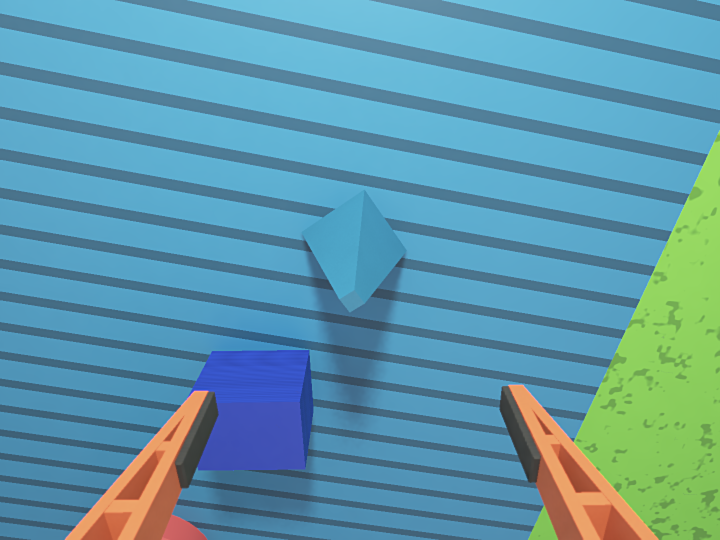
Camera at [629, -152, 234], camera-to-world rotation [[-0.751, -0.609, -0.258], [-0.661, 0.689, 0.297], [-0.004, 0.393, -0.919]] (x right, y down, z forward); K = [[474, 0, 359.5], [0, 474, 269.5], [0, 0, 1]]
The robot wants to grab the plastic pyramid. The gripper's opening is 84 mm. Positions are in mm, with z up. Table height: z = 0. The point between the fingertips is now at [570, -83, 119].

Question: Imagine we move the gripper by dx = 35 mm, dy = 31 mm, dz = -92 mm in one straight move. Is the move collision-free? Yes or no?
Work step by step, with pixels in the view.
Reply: Path of the gripper's tip: [358, 399] to [260, 274]
Height above the table: 119 mm to 28 mm
After 76 mm, a finger hits the plastic pyramid at [376, 287].
Answer: No
